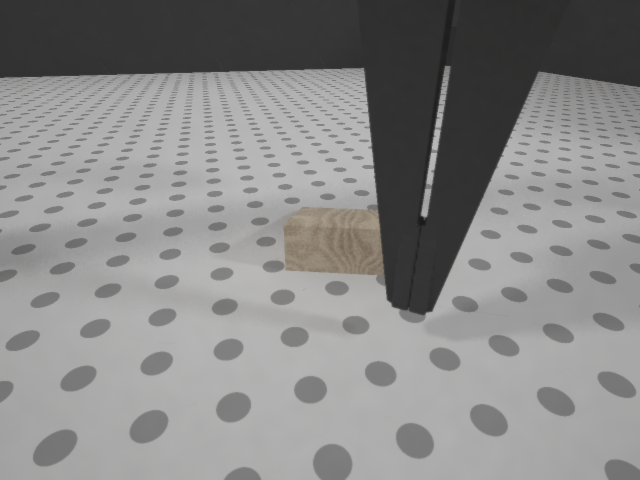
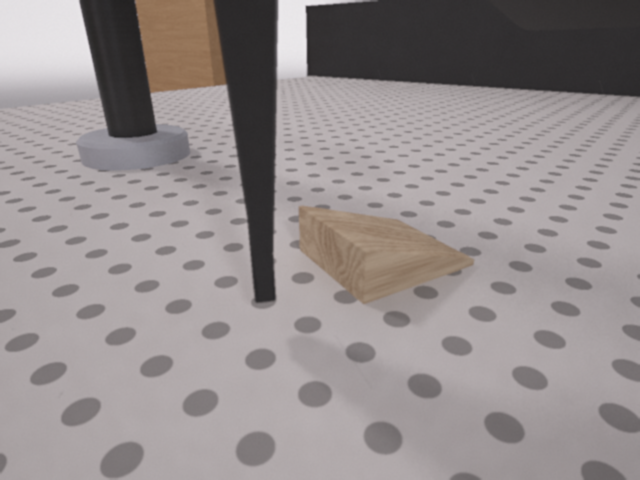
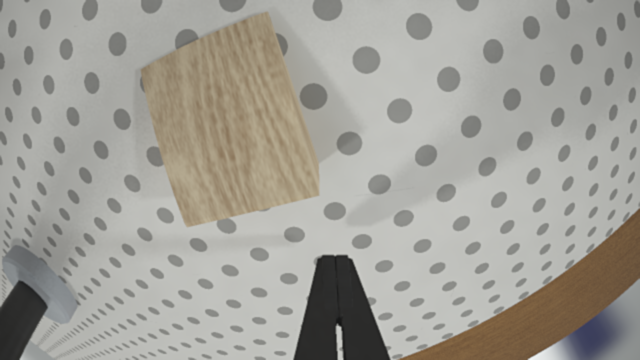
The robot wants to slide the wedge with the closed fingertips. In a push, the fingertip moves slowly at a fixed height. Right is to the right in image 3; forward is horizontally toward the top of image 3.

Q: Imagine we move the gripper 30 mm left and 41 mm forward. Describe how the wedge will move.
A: It slides along with almost no turn.
